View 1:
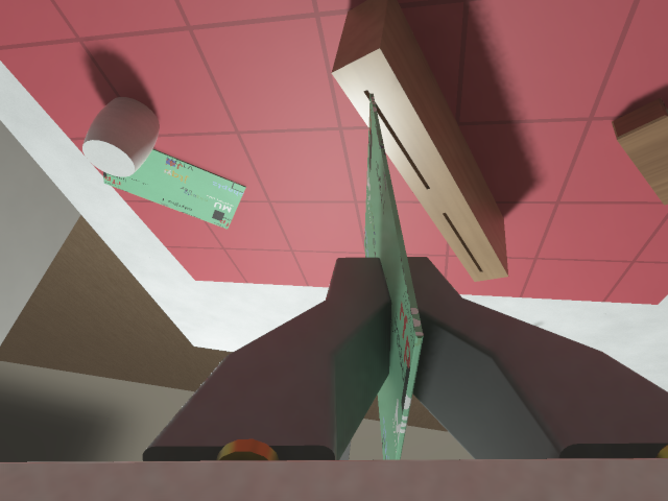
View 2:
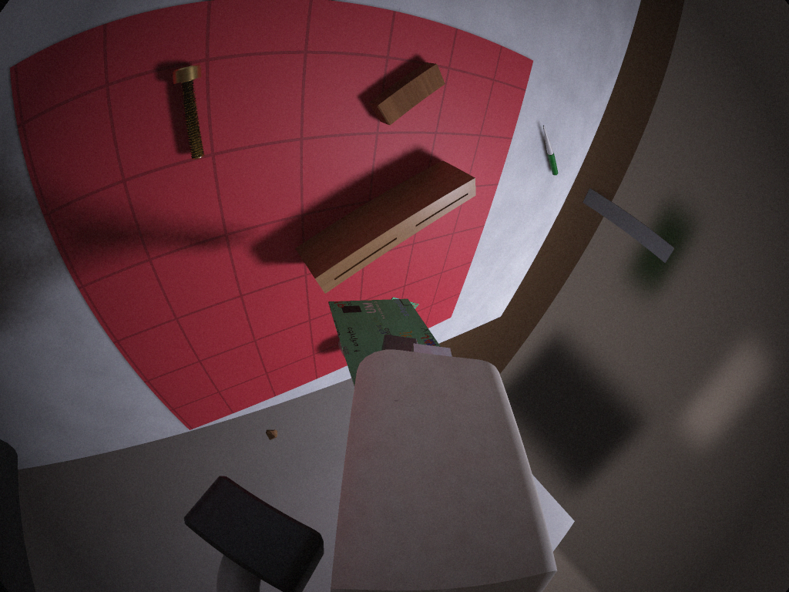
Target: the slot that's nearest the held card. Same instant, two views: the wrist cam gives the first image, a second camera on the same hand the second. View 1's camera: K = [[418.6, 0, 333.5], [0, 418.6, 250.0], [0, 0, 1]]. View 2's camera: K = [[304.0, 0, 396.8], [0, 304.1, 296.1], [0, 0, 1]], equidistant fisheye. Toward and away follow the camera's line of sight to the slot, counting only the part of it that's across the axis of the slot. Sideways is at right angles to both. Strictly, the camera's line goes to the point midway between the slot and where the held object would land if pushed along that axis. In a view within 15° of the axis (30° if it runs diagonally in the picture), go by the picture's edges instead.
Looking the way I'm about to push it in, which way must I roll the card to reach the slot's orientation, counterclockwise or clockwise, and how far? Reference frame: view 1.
Counterclockwise, 31.2°.
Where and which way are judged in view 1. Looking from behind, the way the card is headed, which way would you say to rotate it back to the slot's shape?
Counterclockwise.
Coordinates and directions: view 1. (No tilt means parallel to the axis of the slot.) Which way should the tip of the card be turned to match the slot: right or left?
Right
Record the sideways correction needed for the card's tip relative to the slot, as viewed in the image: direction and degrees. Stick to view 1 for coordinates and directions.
Right, 8.7°
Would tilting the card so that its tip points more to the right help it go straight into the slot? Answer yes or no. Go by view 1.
yes
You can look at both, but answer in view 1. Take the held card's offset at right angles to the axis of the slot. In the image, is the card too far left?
Yes
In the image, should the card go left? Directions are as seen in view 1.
No
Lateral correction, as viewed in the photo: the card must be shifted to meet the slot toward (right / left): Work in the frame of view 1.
Right
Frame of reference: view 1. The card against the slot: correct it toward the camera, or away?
away
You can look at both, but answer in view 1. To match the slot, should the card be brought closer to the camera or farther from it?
Farther
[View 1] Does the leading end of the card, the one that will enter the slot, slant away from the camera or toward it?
away
